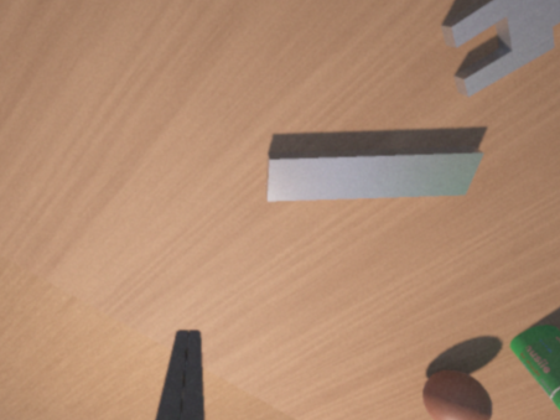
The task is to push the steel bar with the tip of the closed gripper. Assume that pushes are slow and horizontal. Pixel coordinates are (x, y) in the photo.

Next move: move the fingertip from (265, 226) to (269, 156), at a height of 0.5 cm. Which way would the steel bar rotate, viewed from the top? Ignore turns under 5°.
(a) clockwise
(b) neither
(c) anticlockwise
a
